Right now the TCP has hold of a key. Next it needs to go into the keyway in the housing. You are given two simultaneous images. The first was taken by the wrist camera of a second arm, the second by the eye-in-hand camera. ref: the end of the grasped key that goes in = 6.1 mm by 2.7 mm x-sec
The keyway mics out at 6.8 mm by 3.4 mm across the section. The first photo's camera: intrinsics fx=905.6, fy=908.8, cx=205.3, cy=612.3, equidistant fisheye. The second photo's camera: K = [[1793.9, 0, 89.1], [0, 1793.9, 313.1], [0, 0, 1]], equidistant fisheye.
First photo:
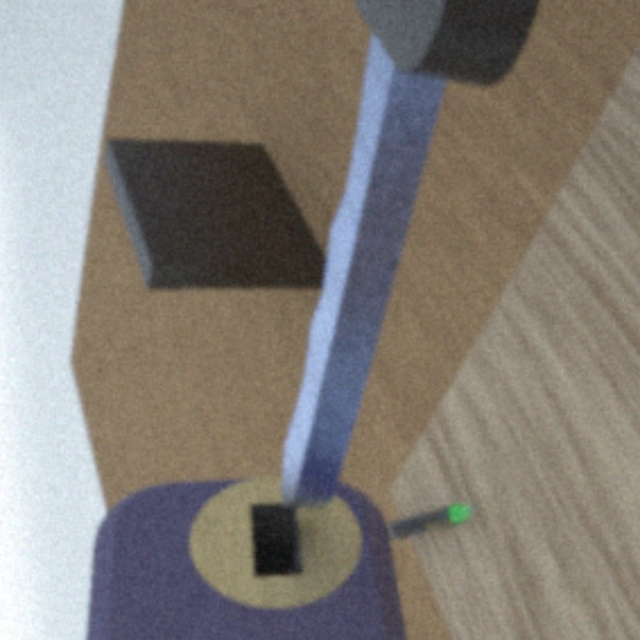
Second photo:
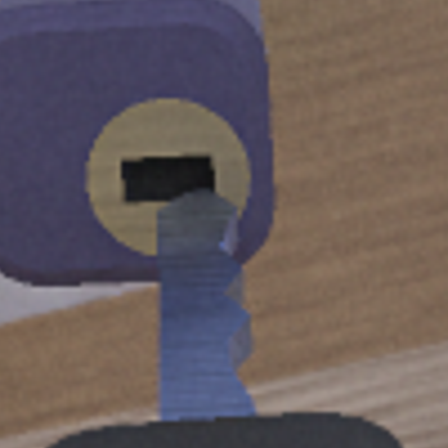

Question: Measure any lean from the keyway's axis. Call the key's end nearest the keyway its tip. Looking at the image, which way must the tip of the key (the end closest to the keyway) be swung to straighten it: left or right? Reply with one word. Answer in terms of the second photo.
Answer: right
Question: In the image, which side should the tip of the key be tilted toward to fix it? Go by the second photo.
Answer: Right
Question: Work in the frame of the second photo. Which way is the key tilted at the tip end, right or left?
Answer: Left
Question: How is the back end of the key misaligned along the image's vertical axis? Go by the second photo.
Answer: Tilted down
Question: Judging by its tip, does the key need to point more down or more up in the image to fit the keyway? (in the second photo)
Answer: down
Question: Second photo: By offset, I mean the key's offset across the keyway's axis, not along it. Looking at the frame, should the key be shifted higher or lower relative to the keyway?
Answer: Higher
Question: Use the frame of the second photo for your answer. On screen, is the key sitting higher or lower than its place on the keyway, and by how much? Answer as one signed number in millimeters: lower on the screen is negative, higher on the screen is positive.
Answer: -1.8 mm
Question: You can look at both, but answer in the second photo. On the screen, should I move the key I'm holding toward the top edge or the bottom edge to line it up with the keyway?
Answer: top
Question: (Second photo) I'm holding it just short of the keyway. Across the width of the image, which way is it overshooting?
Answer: To the right.
